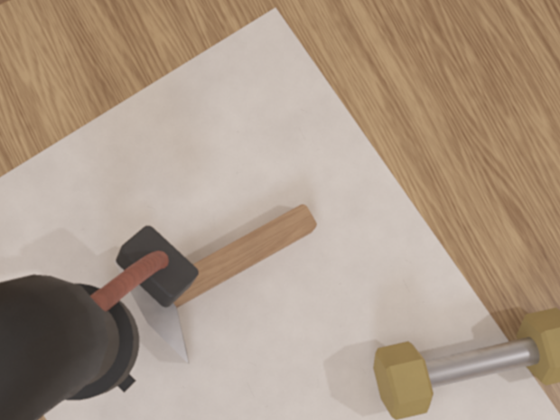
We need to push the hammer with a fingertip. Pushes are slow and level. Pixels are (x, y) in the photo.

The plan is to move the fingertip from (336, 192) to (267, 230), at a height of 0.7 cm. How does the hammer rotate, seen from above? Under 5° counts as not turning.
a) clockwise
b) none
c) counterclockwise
b
